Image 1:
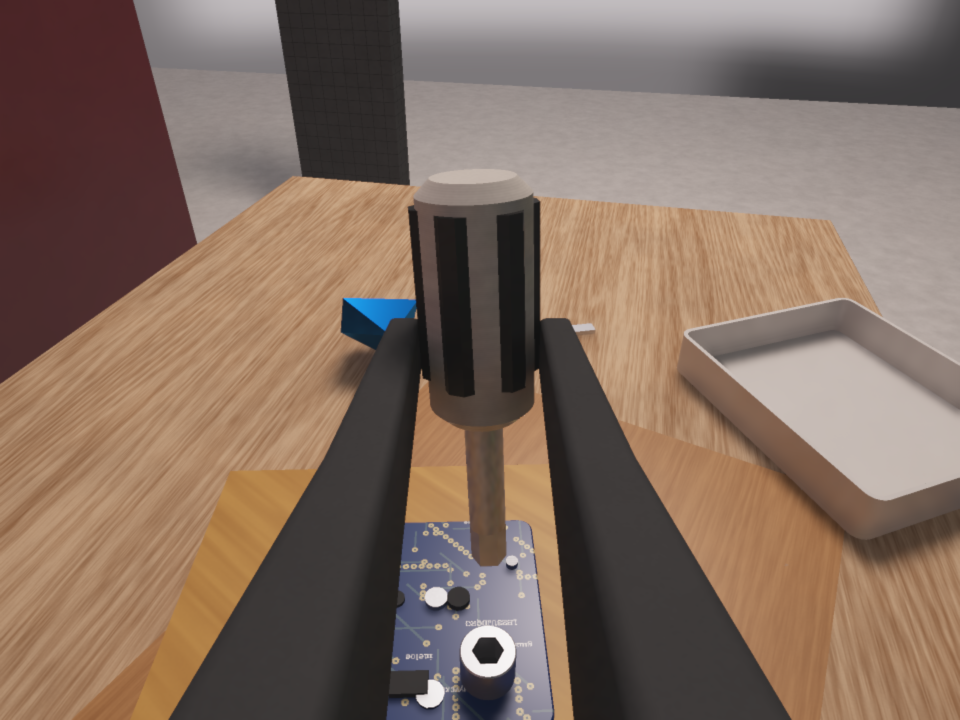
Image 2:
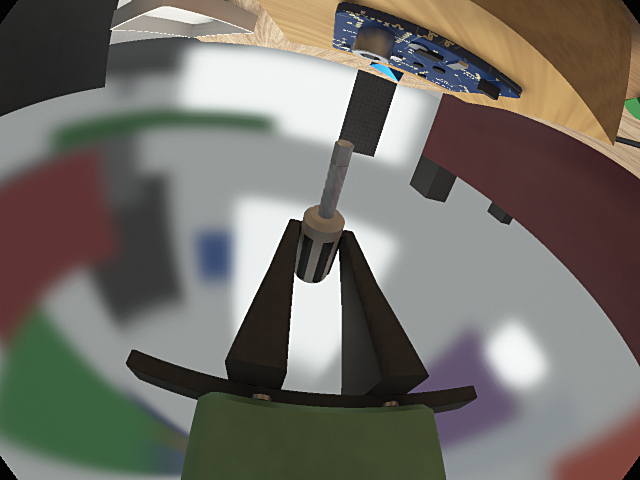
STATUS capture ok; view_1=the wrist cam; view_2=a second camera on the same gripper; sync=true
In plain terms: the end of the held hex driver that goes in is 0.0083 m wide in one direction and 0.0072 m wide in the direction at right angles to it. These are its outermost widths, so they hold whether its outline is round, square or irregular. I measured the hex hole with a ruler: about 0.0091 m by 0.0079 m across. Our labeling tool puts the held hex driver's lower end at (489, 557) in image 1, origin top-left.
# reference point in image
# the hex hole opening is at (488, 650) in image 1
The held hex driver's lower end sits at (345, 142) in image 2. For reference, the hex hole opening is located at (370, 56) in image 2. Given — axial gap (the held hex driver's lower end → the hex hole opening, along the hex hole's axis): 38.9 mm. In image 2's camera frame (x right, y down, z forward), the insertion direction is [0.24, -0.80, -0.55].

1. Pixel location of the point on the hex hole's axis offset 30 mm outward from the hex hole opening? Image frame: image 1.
(488, 580)

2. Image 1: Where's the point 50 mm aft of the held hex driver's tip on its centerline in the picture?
(480, 367)

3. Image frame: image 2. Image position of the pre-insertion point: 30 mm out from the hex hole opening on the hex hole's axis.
(350, 123)

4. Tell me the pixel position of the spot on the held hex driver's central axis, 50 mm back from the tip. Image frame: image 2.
(321, 228)

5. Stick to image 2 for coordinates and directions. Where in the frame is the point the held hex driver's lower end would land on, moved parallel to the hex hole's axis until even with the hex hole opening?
(370, 56)

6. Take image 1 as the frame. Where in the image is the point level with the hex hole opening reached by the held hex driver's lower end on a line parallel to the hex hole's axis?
(488, 650)

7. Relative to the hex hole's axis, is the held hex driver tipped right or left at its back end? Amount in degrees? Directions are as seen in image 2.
right, 1°

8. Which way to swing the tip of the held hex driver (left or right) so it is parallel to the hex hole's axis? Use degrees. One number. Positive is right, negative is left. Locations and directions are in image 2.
1

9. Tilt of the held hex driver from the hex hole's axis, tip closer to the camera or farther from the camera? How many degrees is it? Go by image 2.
closer, 10°

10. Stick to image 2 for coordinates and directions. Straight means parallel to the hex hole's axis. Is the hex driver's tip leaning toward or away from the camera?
It's leaning toward the camera.

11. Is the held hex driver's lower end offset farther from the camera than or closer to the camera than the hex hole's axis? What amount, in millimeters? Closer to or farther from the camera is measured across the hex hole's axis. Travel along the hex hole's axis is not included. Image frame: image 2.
closer, 0.1 mm

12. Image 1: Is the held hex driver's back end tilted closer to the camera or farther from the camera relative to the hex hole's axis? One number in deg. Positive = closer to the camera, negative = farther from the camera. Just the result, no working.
-9

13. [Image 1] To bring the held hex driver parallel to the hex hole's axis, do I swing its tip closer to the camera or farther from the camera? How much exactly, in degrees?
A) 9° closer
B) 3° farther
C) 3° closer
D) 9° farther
D
